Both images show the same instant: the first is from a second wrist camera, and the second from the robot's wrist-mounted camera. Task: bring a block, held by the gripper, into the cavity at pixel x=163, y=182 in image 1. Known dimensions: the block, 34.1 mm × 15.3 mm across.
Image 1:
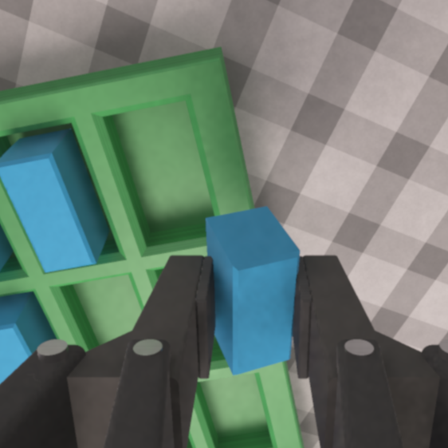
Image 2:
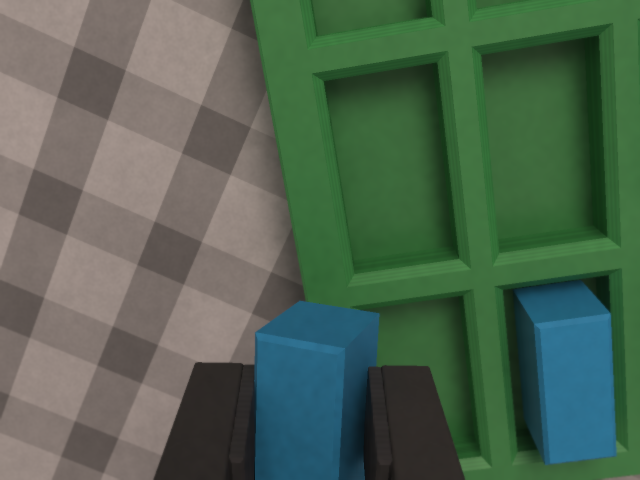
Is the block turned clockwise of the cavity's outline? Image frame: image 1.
Yes.
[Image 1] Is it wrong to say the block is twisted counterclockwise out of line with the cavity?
Yes
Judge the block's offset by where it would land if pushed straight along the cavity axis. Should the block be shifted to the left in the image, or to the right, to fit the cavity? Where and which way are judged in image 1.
It should be shifted to the left.
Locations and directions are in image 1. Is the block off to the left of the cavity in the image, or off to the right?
It's off to the right.
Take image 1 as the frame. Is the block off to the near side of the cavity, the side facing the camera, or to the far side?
far
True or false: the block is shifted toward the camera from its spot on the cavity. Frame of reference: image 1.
False
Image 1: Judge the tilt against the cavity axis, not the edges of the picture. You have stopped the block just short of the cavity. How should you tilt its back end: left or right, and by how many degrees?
Left, 20°
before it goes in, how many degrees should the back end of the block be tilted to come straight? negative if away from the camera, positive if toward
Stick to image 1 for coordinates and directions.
+2°
